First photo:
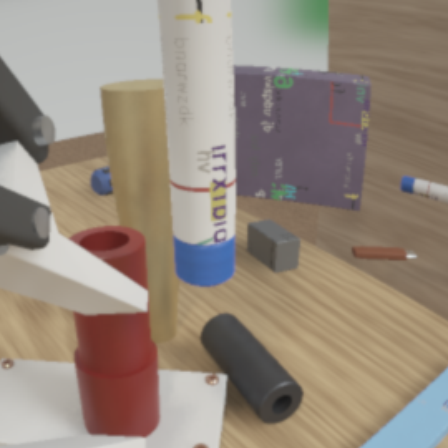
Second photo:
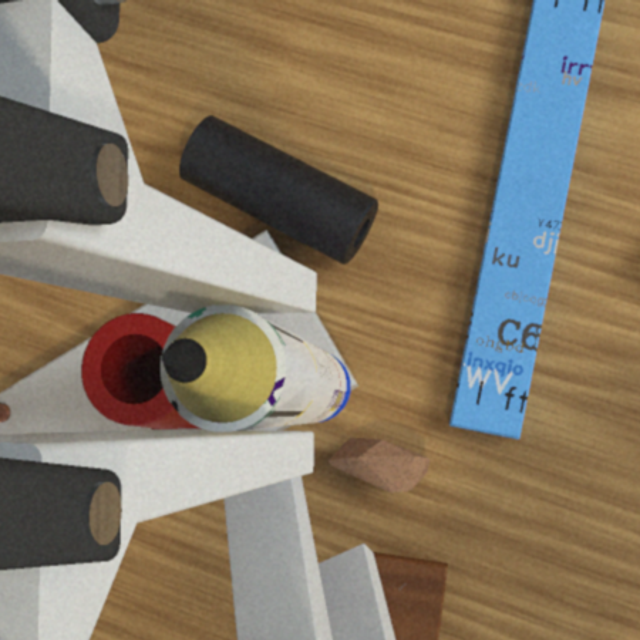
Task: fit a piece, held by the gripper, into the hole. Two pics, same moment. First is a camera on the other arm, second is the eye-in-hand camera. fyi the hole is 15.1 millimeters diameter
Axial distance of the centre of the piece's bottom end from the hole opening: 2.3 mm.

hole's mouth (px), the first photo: x=104, y=240
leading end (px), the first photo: x=204, y=273
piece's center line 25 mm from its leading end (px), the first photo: x=202, y=178
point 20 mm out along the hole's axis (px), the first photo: x=98, y=176
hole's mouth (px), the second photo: x=134, y=369
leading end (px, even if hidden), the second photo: x=315, y=386
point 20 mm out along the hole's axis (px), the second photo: x=103, y=360
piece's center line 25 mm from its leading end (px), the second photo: x=299, y=383
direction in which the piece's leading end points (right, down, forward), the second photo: [0.16, 0.02, 0.99]
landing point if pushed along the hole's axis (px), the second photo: x=316, y=387
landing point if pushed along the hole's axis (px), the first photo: x=204, y=282
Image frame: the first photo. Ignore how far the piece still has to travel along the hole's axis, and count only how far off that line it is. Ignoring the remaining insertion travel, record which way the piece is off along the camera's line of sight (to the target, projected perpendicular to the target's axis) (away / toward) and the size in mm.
Toward, 29.0 mm
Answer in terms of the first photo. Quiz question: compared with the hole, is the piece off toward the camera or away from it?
Toward it
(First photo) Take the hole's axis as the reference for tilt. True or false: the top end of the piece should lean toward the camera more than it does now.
False
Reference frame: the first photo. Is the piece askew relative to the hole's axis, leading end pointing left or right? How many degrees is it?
right, 1°
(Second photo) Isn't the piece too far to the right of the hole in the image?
Yes
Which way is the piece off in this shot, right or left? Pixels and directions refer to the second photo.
It's off to the right.
